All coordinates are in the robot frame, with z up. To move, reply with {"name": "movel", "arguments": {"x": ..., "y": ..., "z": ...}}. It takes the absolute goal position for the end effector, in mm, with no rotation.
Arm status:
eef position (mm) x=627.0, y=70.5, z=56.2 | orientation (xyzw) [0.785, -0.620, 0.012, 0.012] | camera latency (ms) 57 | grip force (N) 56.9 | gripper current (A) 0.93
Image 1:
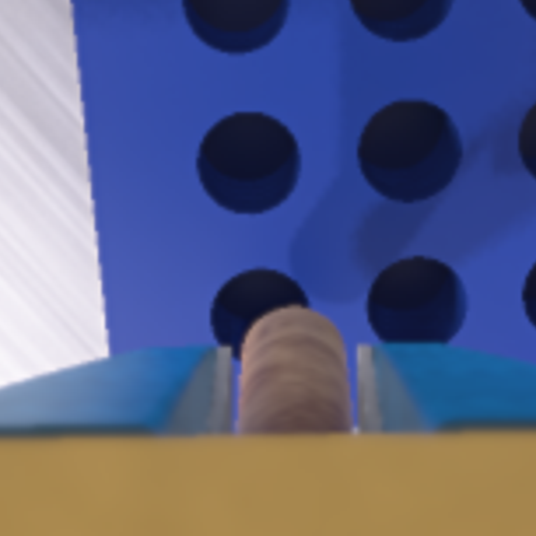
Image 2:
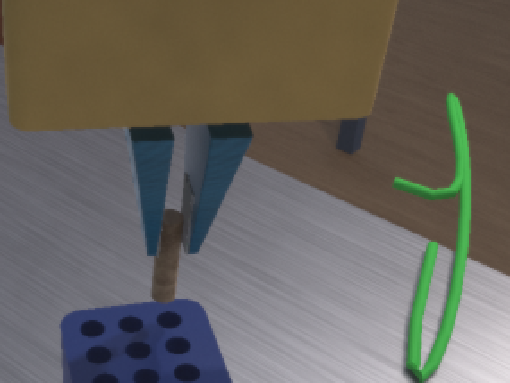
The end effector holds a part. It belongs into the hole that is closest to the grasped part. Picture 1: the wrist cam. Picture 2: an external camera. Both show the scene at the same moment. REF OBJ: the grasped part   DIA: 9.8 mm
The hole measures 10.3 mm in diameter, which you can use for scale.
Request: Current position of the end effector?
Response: x=627.0, y=70.5, z=56.2

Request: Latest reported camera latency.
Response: 57 ms

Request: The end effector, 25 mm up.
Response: {"name": "movel", "arguments": {"x": 627.0, "y": 70.5, "z": 81.2}}
